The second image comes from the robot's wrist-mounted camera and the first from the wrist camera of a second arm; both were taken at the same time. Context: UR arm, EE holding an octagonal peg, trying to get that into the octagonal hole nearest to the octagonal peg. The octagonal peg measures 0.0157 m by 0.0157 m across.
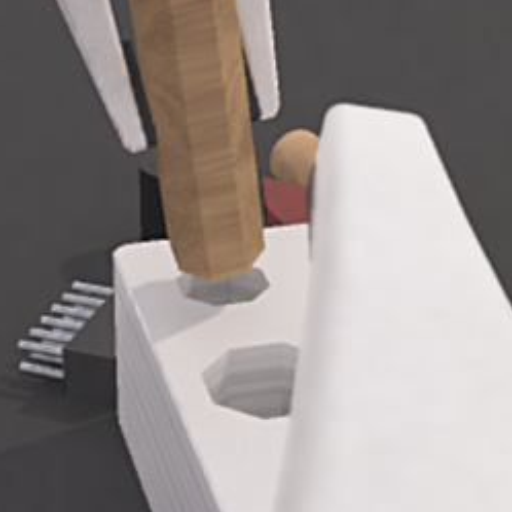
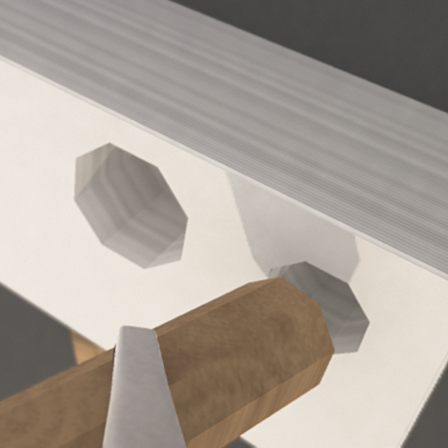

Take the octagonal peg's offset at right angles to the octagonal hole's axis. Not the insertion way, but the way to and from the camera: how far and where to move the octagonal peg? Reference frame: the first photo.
1.2 mm farther from the camera
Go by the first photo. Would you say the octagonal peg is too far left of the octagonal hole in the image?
Yes
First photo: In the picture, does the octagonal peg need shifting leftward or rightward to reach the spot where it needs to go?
It needs shifting rightward.
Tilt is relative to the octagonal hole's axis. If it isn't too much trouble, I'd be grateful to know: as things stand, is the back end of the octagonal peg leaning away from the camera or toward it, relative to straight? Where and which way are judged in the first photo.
Toward
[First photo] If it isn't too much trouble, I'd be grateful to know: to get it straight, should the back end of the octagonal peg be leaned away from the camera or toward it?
Away
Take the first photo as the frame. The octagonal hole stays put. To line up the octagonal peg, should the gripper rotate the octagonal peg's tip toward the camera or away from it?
Rotate the tip 15° toward the camera.
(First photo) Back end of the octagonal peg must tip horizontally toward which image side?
Right
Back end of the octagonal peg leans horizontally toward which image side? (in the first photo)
Left
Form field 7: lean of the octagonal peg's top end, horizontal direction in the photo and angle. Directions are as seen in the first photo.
Left, 6°
